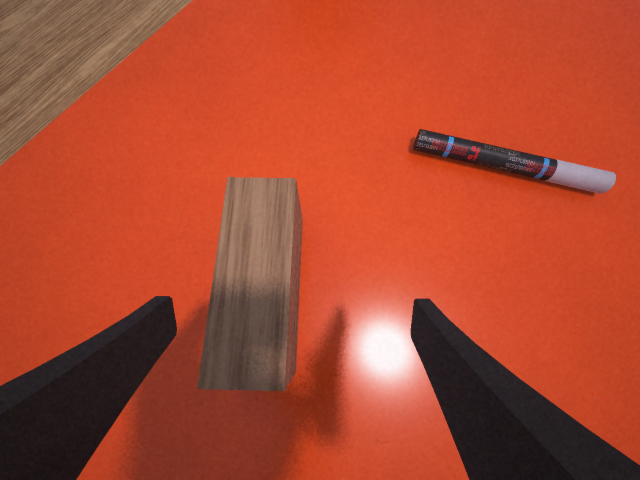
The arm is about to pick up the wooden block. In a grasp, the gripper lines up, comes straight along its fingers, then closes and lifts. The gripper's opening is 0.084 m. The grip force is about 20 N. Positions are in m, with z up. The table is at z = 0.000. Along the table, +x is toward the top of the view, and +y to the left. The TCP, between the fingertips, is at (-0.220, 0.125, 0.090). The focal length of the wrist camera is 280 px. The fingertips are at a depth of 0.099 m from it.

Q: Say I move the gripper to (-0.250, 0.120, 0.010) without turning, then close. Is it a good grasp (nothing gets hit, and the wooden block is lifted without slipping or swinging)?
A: No.

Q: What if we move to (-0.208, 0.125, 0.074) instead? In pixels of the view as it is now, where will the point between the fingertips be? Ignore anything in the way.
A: (297, 288)

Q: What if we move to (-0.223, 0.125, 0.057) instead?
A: (299, 325)

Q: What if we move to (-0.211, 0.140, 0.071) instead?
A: (261, 296)

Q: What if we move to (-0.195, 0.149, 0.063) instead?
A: (249, 264)

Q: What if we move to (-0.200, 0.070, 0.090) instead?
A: (439, 259)

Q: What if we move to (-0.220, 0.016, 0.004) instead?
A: (475, 323)

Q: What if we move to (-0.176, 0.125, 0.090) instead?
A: (296, 203)

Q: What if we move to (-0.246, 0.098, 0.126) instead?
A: (403, 436)
